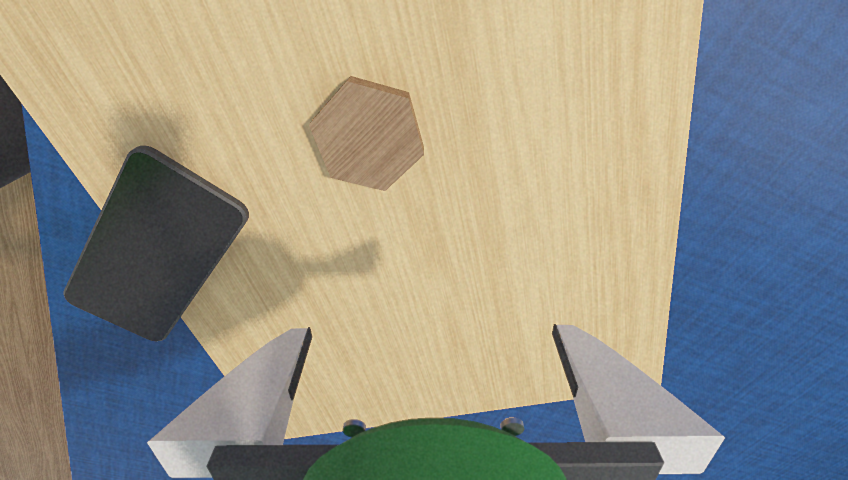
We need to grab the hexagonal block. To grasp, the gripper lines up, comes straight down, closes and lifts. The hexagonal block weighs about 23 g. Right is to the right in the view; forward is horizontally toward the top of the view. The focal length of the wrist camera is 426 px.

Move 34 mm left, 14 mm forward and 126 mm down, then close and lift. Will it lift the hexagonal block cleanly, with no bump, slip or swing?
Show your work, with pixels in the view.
Open fingertips: (297, 152) and (441, 149)
Their height above the table: 19 mm
Way in: clear.
Between the pads: nothing. They close 6 mm short of it.
Answer: No.

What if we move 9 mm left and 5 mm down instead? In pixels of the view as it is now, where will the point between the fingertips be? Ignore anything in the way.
(406, 319)

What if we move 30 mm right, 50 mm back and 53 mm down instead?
(487, 325)

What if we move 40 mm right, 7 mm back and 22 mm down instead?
(531, 302)

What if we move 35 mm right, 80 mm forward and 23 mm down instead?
(558, 67)

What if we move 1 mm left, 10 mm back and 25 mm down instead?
(428, 303)

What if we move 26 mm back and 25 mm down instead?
(430, 331)

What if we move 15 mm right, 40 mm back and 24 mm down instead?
(464, 356)

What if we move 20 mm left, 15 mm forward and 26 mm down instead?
(376, 249)
